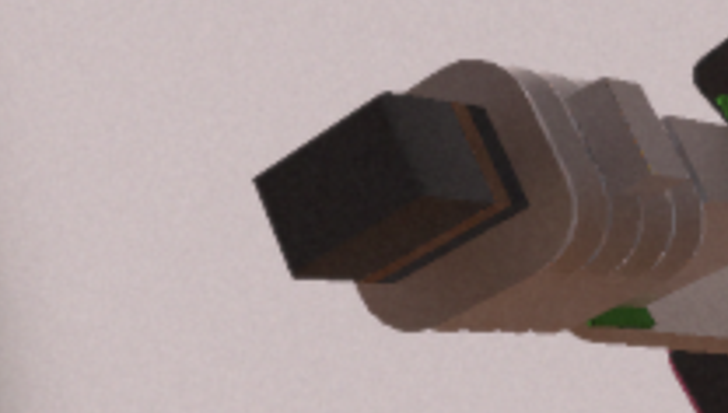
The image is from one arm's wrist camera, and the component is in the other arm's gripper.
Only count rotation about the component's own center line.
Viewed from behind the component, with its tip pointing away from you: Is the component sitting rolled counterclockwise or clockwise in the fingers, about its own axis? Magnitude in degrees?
counterclockwise, 4°
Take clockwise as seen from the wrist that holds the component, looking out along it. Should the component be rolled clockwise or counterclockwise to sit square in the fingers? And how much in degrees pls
clockwise, 4°
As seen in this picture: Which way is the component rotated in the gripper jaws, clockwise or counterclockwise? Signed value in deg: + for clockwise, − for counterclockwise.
+4
